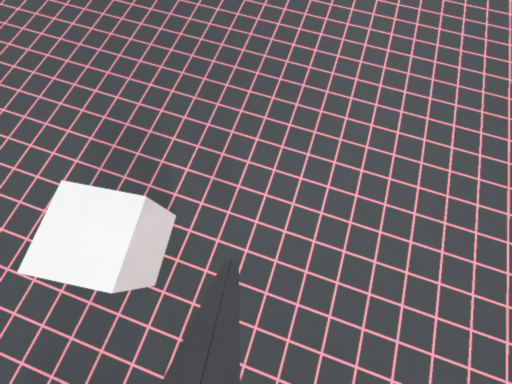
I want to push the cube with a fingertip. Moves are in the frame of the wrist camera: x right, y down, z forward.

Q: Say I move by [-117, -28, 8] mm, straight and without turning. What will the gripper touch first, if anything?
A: The cube

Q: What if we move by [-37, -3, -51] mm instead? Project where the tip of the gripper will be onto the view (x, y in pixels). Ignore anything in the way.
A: [68, 309]

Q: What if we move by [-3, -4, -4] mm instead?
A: [224, 255]

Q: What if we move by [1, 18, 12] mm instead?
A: [235, 289]

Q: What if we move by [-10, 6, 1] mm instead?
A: [211, 273]

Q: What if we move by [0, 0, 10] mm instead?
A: [234, 256]

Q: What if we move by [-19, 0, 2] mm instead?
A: [192, 260]
